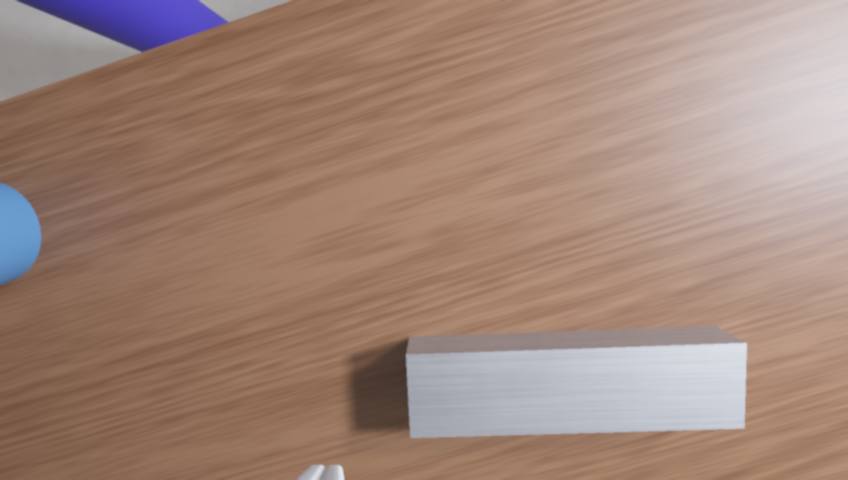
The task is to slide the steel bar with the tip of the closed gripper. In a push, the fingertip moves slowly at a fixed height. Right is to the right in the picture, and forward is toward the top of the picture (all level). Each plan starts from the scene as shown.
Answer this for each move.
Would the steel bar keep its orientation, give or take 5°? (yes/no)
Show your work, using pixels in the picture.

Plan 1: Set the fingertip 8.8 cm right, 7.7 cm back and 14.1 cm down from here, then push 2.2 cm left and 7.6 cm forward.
Center of mass: (567, 380)
Path: (567, 467) to (526, 316)
Looking along the push, its line passes 1.0 cm left of the center of mass.
Pushing on the left turns it clockwise.
Answer: no

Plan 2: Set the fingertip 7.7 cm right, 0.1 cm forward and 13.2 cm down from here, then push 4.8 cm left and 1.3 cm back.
Center of mass: (567, 380)
Path: (554, 318) to (449, 343)
Looking along the push, its line passes 3.1 cm right of the center of mass.
The fingertip meets that side 78° from head-on, so it slides along it, and the force ends up near the center of mass.
Answer: yes

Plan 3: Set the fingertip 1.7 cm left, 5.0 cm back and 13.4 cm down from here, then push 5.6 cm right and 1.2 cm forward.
Center of mass: (567, 380)
Path: (352, 420) to (470, 398)
The line of the push goes through the center of mass.
That leaves almost no lever to turn it.
Answer: yes
